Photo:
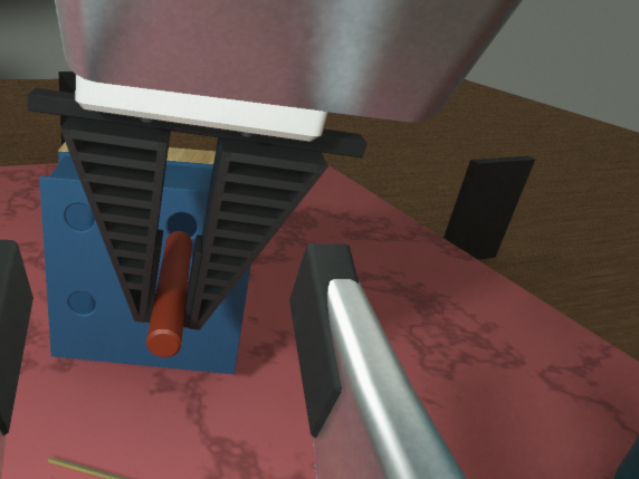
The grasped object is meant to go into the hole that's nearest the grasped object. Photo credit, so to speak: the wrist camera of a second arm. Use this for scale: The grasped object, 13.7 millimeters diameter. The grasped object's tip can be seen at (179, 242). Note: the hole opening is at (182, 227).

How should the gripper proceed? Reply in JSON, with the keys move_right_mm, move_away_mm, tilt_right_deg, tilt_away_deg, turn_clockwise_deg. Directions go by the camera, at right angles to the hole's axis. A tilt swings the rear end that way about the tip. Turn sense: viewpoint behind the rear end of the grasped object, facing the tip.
{"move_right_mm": 0.4, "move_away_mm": -0.8, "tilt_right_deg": 0, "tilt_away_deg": 0, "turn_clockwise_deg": 0}
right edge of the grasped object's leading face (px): (189, 243)
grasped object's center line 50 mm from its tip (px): (171, 293)
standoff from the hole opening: 16.6 mm
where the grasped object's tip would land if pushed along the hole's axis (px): (181, 228)
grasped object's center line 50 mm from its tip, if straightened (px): (171, 293)
